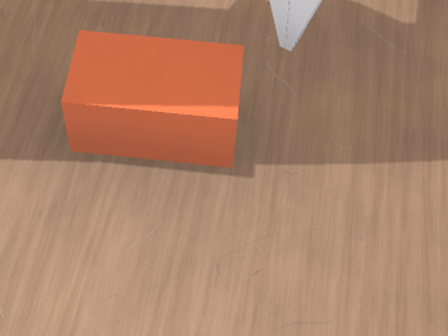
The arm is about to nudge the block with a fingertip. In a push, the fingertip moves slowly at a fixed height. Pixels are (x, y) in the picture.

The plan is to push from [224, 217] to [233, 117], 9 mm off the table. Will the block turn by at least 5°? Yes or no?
Yes
